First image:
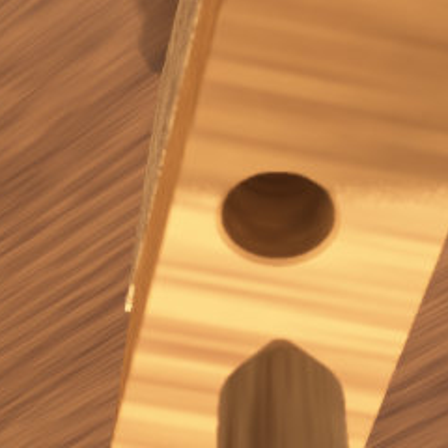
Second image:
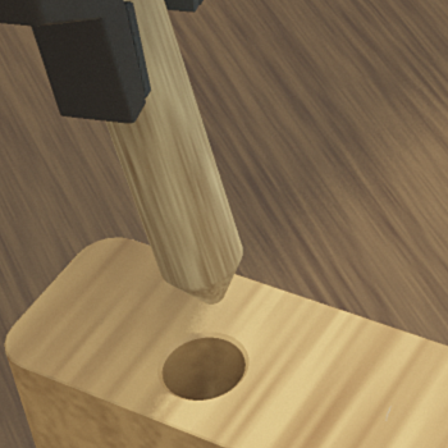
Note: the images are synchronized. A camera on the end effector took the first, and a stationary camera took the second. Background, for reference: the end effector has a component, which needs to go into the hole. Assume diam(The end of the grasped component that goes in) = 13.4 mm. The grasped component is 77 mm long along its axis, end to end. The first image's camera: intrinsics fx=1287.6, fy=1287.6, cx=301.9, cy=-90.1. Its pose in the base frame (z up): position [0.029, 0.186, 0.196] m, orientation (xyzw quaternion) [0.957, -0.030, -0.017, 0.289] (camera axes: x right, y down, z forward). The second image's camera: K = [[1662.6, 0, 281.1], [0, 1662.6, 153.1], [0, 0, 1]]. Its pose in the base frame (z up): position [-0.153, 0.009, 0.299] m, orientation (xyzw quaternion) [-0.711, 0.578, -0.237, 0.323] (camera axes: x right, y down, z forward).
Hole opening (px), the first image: [278, 219]
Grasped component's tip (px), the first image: [280, 351]
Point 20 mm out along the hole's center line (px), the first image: [275, 348]
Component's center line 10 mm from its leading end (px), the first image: [281, 416]
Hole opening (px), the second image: [203, 365]
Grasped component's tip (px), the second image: [213, 296]
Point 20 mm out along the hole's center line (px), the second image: [185, 280]
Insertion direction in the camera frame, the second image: [0.11, 0.76, 0.64]
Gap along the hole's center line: 17 mm
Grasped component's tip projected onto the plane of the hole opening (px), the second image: [227, 367]
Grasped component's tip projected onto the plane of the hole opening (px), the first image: [281, 245]
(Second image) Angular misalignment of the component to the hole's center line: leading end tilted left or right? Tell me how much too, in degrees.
6 degrees right
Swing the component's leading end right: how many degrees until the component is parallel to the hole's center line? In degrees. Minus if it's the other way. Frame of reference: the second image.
-6
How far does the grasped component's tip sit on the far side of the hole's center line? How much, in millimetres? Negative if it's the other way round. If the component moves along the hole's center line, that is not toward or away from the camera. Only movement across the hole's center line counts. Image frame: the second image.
-2
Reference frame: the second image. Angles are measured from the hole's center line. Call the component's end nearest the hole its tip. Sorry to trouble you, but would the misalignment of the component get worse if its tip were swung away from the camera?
No
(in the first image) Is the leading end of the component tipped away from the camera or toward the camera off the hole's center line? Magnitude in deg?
7 degrees away
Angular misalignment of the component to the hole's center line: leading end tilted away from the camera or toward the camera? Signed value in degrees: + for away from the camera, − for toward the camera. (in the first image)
7
